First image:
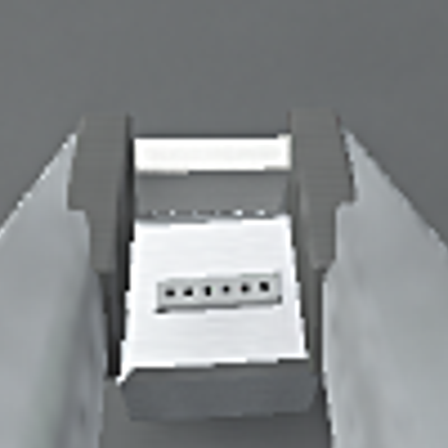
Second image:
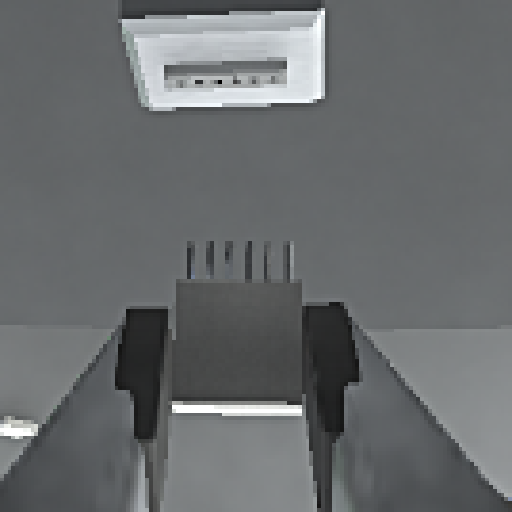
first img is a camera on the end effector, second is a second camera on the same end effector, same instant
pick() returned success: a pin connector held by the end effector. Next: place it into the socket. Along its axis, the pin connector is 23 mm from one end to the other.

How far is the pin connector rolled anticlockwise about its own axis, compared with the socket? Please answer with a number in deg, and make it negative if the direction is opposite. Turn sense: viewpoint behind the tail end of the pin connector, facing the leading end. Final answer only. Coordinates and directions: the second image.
-2.5
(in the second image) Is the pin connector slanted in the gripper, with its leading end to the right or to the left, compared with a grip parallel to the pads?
right
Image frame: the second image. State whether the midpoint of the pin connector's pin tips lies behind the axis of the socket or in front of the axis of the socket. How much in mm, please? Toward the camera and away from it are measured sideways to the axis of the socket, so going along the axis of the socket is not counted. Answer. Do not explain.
behind, 3.3 mm
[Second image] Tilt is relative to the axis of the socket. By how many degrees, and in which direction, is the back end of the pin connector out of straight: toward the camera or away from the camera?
5.0°, toward the camera
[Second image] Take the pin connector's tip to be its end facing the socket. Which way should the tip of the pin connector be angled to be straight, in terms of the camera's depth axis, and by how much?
Toward the camera, 5.0°
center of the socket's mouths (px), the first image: [217, 290]
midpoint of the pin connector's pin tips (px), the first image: [205, 211]
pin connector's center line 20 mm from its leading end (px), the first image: [211, 163]
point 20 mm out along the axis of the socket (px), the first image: [218, 244]
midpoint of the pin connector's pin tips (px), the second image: [239, 243]
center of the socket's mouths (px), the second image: [226, 82]
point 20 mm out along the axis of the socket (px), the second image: [227, 213]
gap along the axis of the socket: 22.9 mm
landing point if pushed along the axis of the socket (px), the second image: [237, 93]
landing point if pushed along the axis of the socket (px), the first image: [205, 267]
